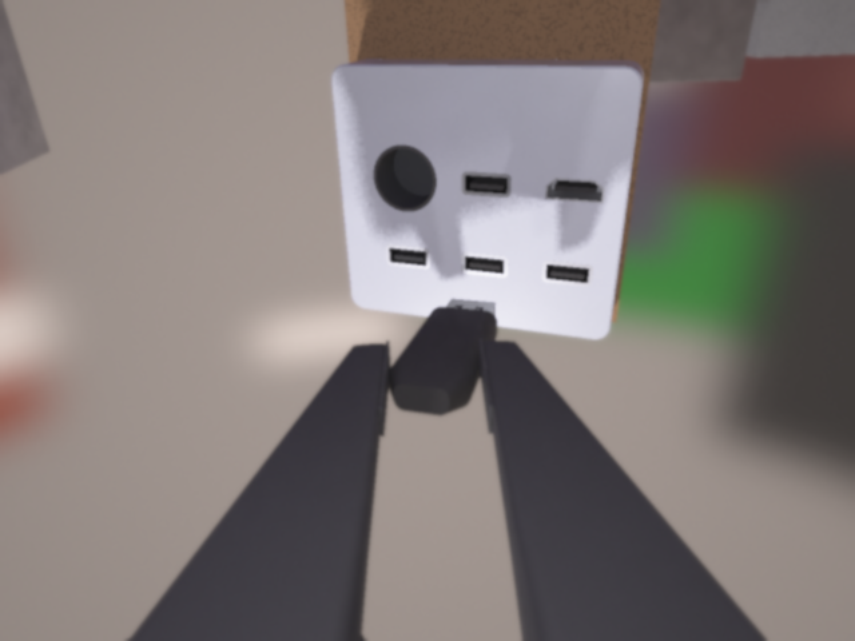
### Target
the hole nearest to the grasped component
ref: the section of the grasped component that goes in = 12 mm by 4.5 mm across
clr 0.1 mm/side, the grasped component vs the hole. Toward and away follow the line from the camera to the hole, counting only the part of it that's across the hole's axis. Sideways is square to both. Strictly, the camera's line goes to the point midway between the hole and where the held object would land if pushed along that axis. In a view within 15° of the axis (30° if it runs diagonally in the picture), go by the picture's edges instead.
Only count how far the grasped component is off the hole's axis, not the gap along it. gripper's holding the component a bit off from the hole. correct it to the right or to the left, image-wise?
to the left
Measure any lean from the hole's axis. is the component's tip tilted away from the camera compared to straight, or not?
yes
